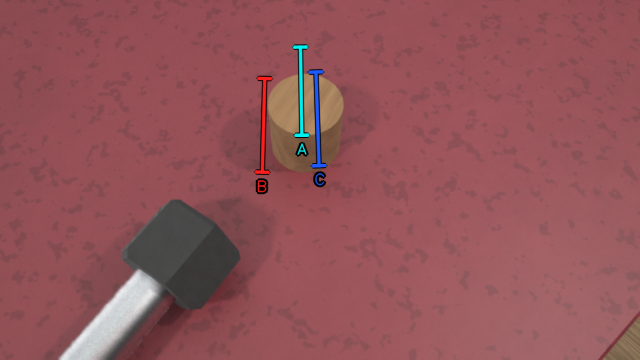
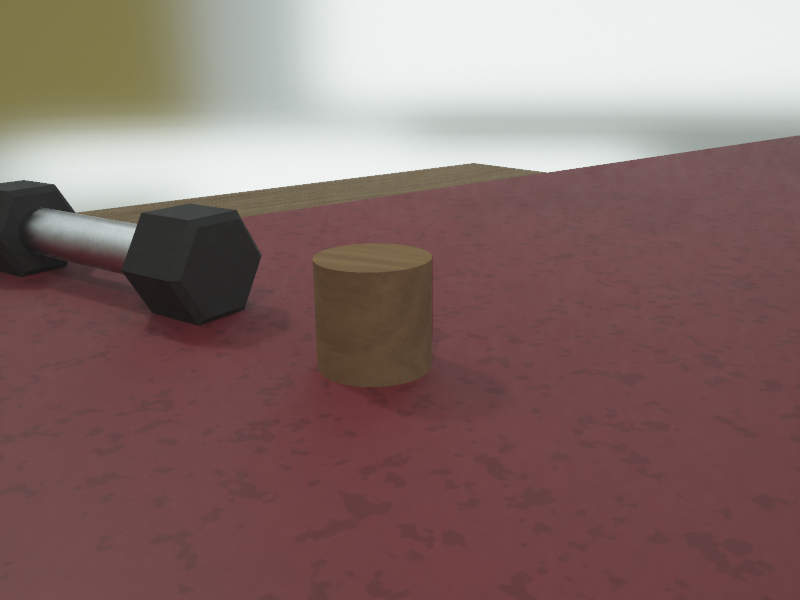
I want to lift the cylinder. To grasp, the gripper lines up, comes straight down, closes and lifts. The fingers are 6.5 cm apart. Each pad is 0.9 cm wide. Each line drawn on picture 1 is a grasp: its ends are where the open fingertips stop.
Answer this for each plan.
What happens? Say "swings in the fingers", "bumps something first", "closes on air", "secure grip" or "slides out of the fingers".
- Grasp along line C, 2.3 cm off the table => secure grip
